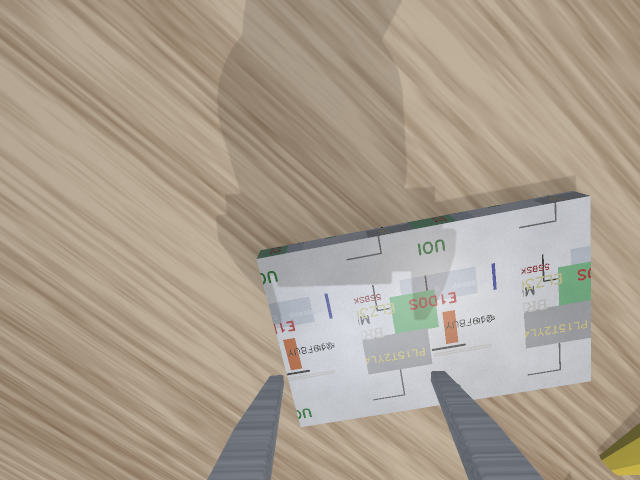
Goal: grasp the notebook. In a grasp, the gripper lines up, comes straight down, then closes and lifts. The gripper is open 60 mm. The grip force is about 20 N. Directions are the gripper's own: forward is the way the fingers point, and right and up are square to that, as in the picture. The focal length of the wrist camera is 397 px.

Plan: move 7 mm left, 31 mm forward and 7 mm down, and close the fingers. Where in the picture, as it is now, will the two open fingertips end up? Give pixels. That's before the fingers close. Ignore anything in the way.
(275, 352) and (398, 349)

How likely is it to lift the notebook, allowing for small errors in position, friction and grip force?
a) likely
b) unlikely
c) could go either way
b
